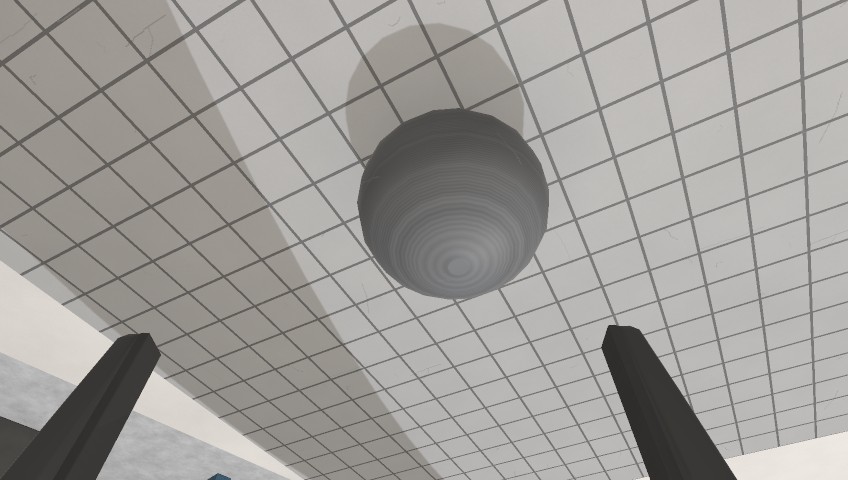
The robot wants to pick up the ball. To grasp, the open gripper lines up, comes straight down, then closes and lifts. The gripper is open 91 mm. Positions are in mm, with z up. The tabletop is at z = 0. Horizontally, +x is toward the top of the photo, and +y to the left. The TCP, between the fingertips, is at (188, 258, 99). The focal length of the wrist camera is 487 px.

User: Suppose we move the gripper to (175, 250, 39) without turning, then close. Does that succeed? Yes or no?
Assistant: Yes
